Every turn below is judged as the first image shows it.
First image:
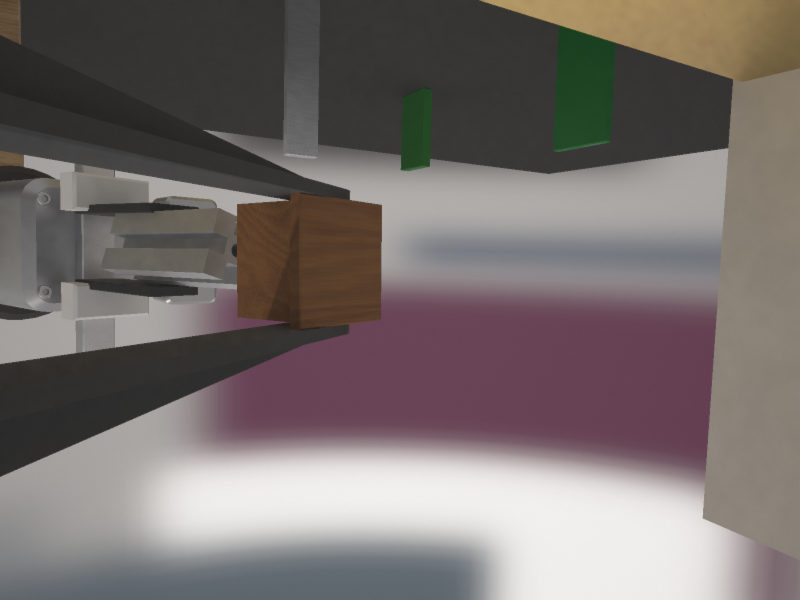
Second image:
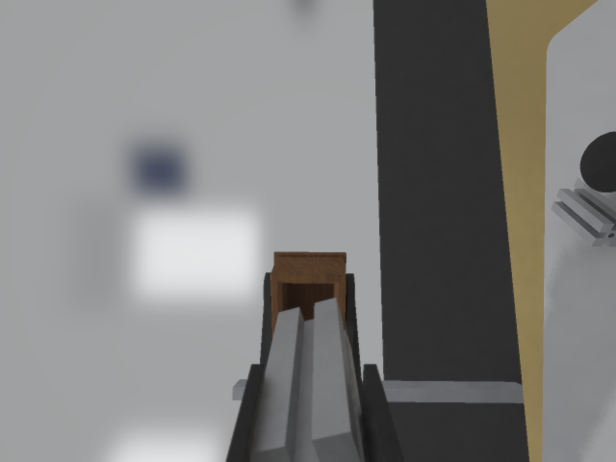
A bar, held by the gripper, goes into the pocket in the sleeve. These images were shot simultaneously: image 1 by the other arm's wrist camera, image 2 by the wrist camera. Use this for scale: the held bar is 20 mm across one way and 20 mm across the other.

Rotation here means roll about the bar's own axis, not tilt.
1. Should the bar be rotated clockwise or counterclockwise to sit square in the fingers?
counterclockwise
